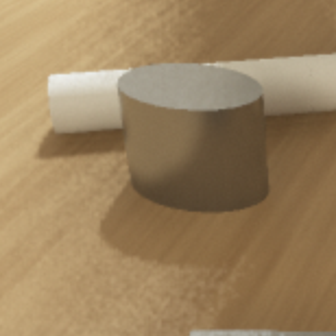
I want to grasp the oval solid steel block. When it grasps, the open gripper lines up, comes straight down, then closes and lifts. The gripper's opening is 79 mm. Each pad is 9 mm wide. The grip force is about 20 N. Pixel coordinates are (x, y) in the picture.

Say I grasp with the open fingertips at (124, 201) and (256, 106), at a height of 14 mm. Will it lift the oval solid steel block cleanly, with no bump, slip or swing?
Yes
